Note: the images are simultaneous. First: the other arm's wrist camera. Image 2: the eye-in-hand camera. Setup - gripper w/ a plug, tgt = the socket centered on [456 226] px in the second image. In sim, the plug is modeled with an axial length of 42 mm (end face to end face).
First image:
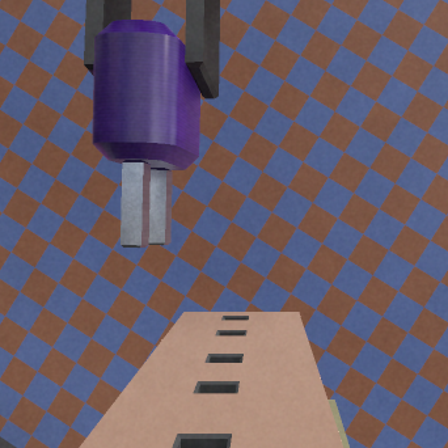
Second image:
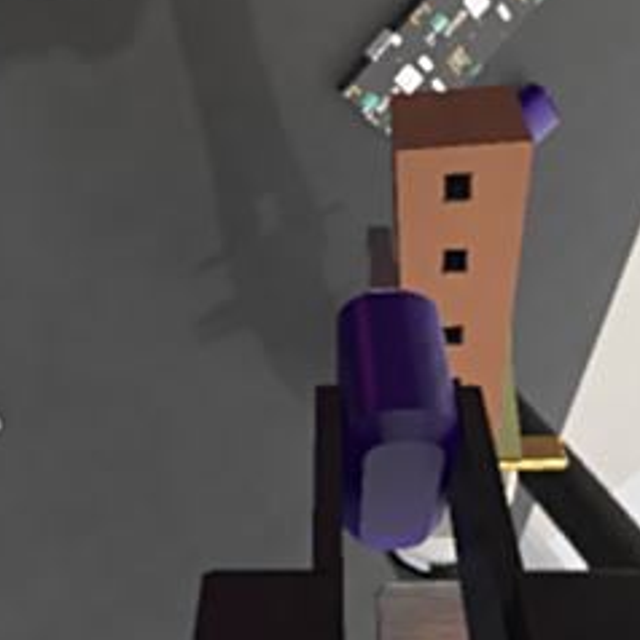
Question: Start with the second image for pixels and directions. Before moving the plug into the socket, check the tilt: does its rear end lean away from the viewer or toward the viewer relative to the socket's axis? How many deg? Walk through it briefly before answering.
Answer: Leading end at (374, 277)
30 mm back along its center line: (390, 423)
If it were straight, that would be at (386, 426)
The difference has a component of 1.7 px toward the viewer
At about 3.34 px/mm, that's 1.7 / 3.34 = 0.5 mm
Its rear end leans asin(0.5 / 30) = 1° that way, so its leading end points away from the viewer
=> Toward, 1°
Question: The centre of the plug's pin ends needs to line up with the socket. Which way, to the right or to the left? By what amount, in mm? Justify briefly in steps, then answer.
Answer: Leading end at (374, 277), socket at (456, 226)
Gap along the axis ≈ 15.5 mm
Pushed straight in, it lands at (370, 218)
Its miss has a component of 83.7 px to the left
Scale that way ≈ 4.88 px/mm
Offset = 83.7 / 4.88 = 17.2 mm
=> Right, 17.2 mm
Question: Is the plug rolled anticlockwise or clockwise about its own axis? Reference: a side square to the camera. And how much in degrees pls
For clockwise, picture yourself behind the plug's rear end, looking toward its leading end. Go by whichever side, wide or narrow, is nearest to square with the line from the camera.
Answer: Clockwise, 6°
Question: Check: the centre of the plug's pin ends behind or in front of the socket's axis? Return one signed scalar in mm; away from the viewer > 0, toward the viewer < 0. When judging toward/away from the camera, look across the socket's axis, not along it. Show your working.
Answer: The second image: leading end at (374, 277), socket at (456, 226)
The first image: leading end at (147, 246), socket at (233, 324)
Let g be the gap along the axis, d the offset away from the second image's camera, and s the offset to the right in the second image
s ≈ -17.2 mm
In the second image it looks 6.8 mm out along the axis: 0.73 g + 0.68 d + 0.05 s = 6.8
In the first image it looks 16.0 mm out along the axis: 0.99 g - 0.13 d + 0.01 s = 16.0
Solving: g = 15.6 mm, d = -5.5 mm
=> -5.5
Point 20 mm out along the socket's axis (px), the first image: (233, 224)
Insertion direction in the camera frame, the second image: [-0.01, -0.64, 0.77]
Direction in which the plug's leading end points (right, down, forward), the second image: [-0.03, -0.63, 0.78]
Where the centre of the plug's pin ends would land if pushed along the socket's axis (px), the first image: (147, 322)
